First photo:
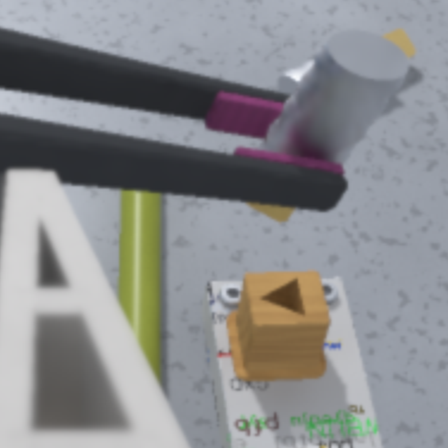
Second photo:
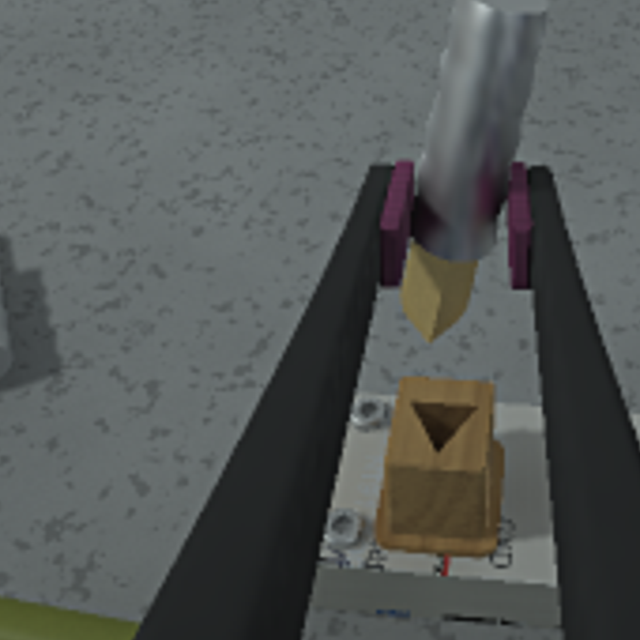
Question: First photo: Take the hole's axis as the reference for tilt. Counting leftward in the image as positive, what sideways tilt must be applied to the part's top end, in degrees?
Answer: 15.8°
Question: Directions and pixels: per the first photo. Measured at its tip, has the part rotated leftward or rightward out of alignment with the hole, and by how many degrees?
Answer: Leftward, 15.8°
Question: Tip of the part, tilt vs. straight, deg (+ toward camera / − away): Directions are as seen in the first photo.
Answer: -5.4°
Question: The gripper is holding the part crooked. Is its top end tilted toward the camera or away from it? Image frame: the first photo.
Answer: toward
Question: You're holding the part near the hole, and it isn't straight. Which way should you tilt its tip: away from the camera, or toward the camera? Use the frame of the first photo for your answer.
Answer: toward
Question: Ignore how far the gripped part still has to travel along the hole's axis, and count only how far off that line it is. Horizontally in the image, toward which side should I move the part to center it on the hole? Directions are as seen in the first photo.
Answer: The right.
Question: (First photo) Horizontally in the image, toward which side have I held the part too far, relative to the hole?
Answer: The left.
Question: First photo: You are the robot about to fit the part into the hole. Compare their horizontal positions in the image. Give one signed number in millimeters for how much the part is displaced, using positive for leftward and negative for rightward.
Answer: +8.5 mm
